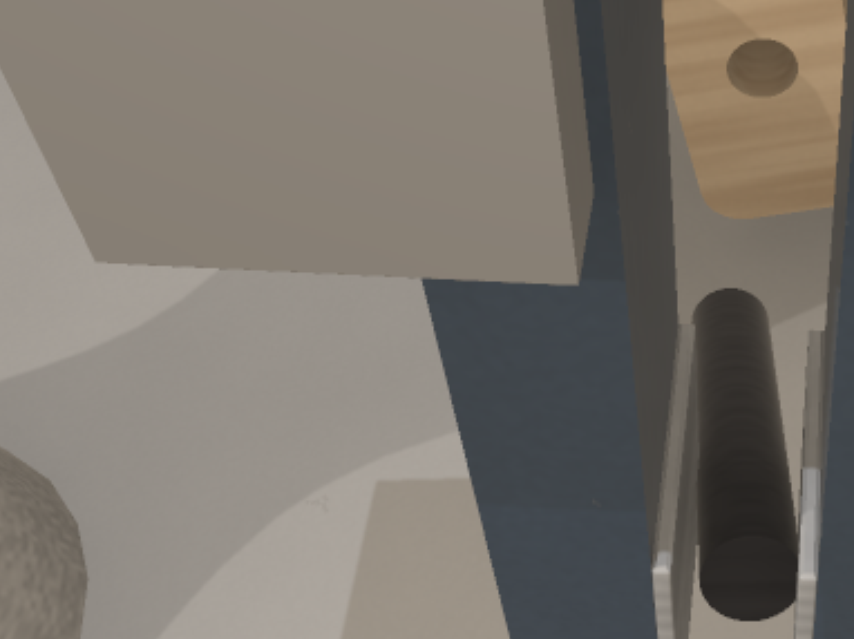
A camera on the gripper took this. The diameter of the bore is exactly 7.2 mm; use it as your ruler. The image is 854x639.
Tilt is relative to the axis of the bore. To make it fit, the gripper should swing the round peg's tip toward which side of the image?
Right

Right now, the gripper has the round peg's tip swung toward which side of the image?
Left

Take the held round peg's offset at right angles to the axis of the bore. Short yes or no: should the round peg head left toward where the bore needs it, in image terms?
No

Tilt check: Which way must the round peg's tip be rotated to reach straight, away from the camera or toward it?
The tip must be rotated 23° toward the camera.

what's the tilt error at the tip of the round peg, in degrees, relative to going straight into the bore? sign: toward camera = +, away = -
-23°

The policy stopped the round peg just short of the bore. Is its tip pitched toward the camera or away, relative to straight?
Its tip is pitched away from the camera.
